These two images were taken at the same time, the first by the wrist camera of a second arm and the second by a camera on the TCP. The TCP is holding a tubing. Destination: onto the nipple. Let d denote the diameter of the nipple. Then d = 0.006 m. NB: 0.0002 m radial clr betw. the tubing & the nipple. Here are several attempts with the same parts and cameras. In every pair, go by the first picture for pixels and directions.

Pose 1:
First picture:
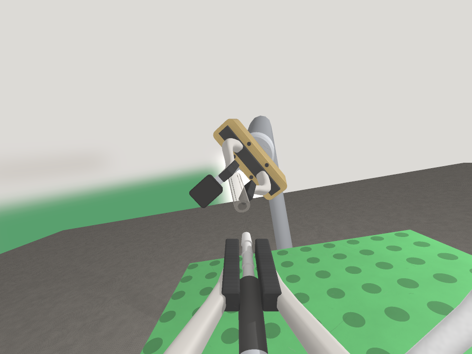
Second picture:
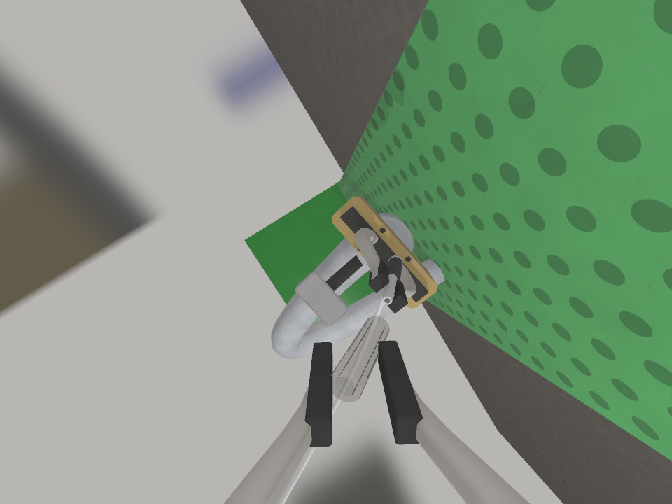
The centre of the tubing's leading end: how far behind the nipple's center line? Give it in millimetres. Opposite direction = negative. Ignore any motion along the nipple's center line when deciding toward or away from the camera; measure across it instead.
-1
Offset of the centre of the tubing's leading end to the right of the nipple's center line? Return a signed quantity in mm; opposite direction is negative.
-1

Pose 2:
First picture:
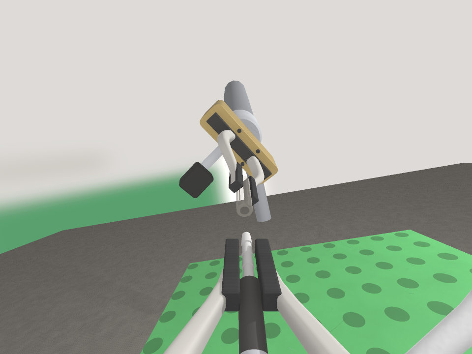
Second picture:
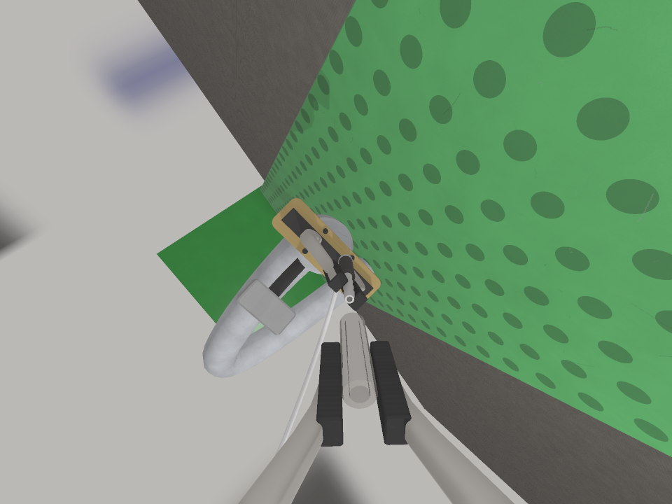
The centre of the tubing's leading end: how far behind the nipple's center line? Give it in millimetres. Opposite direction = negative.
0
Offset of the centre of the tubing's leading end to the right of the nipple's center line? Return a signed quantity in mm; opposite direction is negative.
0

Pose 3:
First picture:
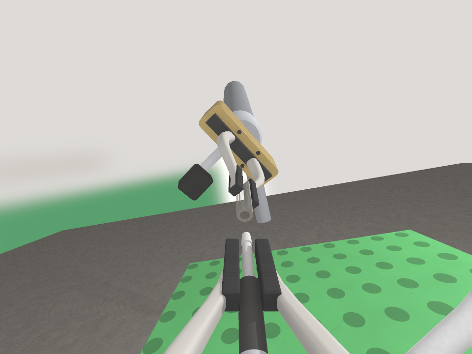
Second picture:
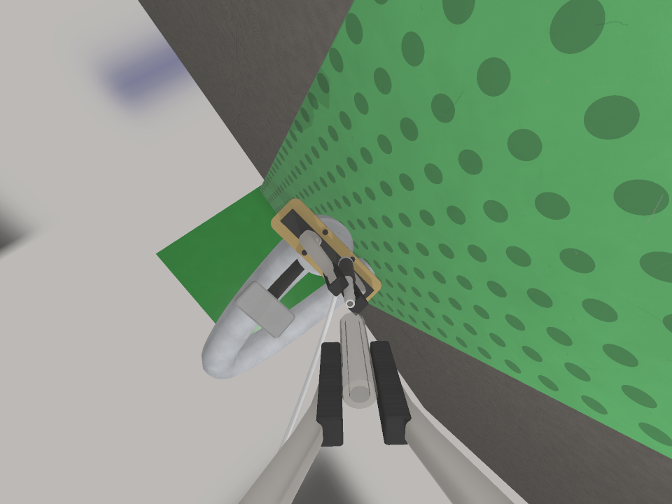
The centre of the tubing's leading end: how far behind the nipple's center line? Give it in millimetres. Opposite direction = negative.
0
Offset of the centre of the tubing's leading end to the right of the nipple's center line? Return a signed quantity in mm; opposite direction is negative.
0
